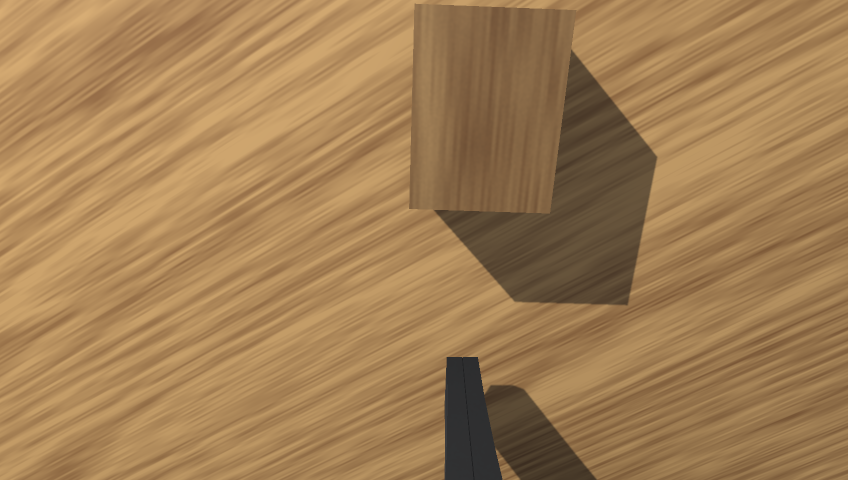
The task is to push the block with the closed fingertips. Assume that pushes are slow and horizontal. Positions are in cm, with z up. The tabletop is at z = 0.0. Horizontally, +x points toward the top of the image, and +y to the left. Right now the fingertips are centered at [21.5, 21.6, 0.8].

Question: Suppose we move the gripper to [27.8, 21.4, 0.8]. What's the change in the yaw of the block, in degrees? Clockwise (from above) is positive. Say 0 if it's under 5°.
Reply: 0

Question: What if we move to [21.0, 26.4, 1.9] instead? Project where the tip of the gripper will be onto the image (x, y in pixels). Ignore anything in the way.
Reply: [254, 422]

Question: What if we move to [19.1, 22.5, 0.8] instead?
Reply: [425, 453]
